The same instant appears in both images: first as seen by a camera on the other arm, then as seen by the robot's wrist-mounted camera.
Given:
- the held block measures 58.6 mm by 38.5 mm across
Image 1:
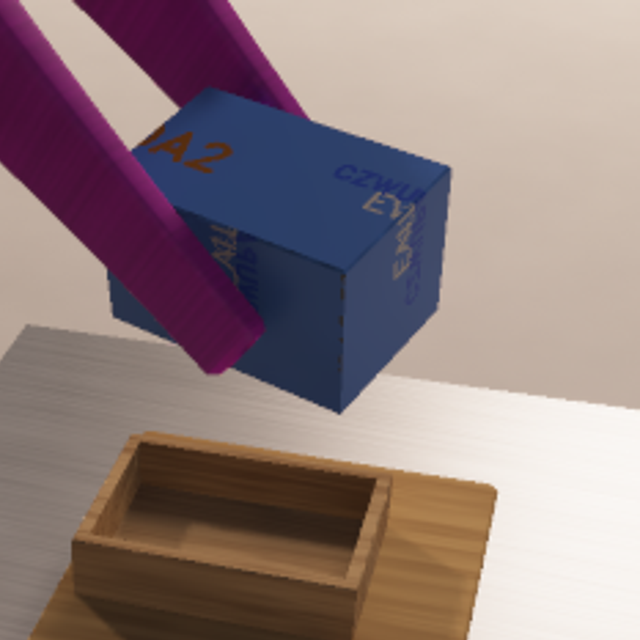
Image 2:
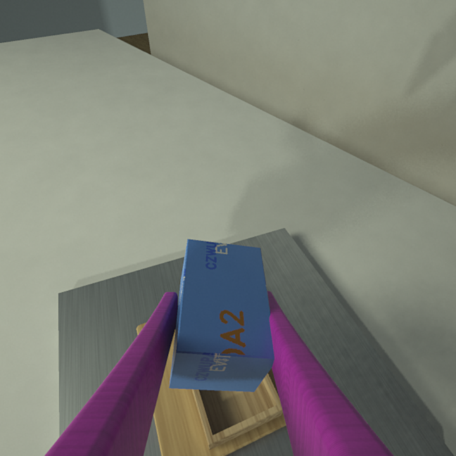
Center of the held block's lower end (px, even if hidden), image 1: [273, 315]
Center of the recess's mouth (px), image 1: [236, 506]
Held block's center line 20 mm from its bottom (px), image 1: [272, 237]
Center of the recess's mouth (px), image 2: [226, 368]
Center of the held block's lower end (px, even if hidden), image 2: [212, 329]
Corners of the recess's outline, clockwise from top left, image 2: [182, 336], [236, 316], [277, 404], [212, 435]
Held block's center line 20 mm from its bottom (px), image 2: [220, 308]
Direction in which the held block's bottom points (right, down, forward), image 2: [-0.20, 0.73, 0.66]
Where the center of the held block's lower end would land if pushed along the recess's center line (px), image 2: [213, 363]
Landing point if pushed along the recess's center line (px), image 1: [264, 494]
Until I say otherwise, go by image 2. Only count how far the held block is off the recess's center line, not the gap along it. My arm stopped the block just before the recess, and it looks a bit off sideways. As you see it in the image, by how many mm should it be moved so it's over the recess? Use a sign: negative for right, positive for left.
-7.8 mm
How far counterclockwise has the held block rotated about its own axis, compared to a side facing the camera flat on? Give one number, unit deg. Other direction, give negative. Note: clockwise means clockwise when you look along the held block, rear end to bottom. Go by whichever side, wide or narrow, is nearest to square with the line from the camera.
17
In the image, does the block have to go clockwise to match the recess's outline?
No.
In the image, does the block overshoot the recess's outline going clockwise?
Yes.
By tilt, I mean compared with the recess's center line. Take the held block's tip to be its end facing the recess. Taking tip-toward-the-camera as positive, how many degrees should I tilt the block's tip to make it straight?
-3 degrees
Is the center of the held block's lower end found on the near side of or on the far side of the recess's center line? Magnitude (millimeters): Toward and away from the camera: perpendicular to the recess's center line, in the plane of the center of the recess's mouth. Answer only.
Far side, 2.5 mm
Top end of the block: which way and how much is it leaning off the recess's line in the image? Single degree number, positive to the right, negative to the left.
10°
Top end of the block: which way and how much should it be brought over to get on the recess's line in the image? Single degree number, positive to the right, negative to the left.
-10°
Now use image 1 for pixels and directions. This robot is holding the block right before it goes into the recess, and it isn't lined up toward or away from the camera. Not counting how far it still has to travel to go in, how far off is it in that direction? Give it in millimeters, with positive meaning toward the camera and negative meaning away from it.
-5.0 mm
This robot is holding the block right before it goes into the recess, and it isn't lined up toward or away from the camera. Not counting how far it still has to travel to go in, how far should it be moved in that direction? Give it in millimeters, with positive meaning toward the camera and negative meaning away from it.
+5.0 mm
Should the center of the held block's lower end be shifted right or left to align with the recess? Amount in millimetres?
Left, 6.4 mm
